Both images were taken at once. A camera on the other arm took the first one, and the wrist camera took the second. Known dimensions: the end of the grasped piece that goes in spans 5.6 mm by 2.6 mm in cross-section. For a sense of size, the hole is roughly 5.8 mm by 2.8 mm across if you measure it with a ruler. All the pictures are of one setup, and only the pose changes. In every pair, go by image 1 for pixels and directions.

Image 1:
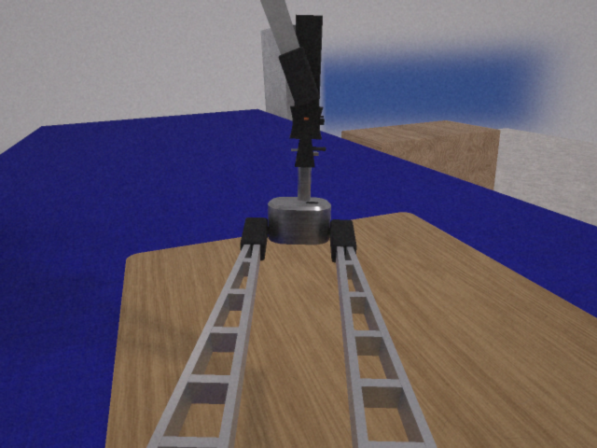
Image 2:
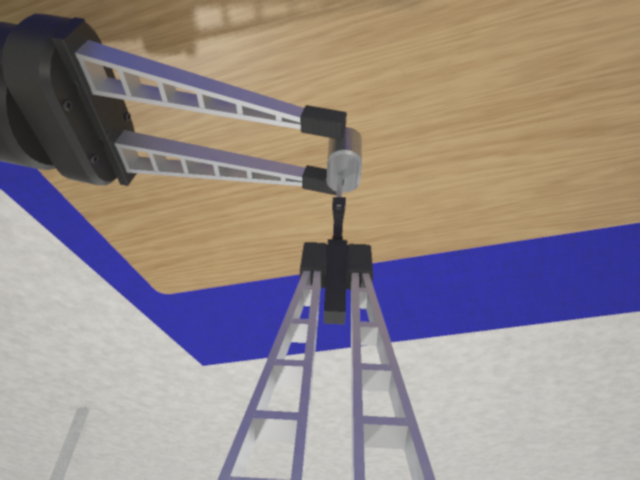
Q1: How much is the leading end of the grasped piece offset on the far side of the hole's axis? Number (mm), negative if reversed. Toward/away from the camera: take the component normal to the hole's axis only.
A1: -1
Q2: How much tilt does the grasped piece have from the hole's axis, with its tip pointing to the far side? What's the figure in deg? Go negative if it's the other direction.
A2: 0.0
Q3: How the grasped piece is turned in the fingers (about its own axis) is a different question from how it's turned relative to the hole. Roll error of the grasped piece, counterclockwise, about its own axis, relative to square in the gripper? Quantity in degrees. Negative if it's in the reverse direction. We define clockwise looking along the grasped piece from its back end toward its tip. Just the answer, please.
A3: 0.0
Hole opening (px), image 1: (312, 202)
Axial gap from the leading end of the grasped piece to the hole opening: 1 mm

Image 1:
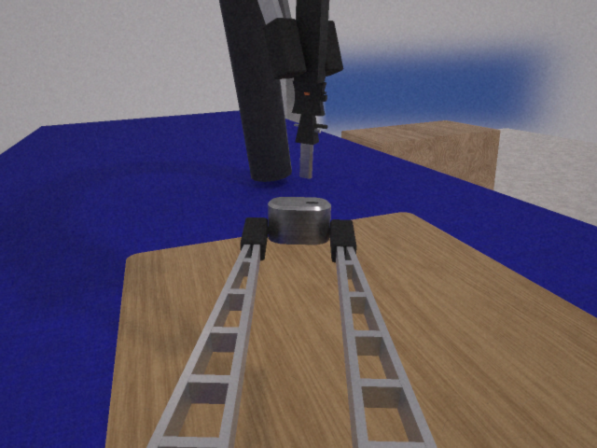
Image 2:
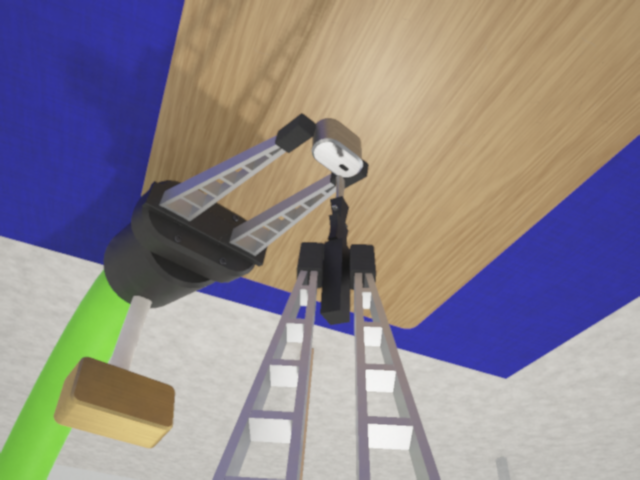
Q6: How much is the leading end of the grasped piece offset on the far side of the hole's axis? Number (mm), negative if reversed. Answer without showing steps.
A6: 1
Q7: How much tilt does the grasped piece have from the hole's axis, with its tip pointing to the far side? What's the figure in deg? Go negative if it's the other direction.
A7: 3.1
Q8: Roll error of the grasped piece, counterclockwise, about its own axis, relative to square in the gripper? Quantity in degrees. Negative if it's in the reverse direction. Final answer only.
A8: 23.8
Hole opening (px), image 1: (312, 202)
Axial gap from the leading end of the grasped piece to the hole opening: 11 mm
